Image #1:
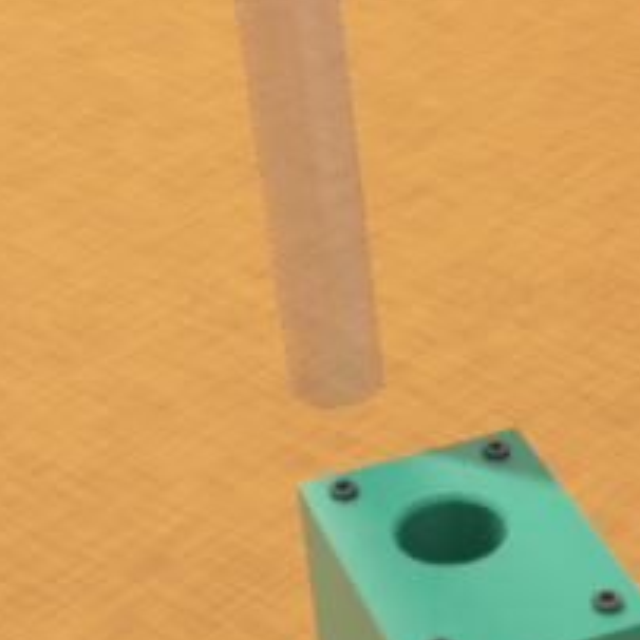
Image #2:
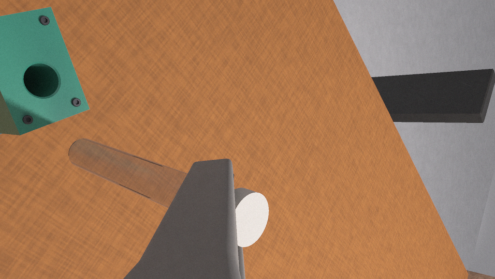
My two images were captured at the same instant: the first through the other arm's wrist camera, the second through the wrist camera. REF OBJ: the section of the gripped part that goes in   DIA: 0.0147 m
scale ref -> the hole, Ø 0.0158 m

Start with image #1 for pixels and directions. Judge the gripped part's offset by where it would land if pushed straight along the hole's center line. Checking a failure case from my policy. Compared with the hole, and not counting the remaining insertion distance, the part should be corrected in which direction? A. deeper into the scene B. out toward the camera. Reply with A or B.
B
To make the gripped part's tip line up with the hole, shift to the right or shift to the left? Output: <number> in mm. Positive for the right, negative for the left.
+14.8
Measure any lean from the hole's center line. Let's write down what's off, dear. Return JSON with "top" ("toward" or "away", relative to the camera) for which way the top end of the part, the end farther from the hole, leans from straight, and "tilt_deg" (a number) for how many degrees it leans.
{"top": "away", "tilt_deg": 7}
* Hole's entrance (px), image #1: [451, 528]
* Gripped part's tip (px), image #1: [338, 389]
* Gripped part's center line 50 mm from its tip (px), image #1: [296, 72]
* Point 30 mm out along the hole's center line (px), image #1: [437, 348]
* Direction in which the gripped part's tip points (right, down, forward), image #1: [0.05, 0.86, 0.50]
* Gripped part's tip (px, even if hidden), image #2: [82, 152]
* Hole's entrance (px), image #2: [42, 80]
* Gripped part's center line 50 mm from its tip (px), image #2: [137, 174]
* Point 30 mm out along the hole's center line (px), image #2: [68, 75]
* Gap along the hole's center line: 2.3 mm
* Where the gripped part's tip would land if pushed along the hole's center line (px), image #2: [80, 152]
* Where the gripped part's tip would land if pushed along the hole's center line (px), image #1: [339, 402]
